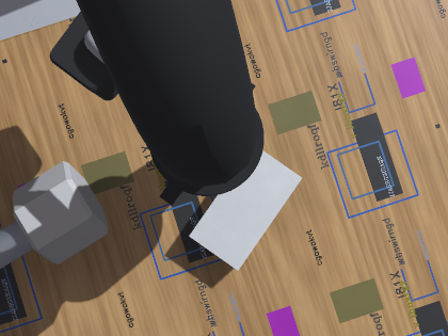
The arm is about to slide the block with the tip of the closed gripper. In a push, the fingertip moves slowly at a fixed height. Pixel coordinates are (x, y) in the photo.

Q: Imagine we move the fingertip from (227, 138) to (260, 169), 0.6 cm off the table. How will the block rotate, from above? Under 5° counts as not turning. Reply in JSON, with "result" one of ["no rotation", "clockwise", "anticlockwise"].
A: {"result": "clockwise"}
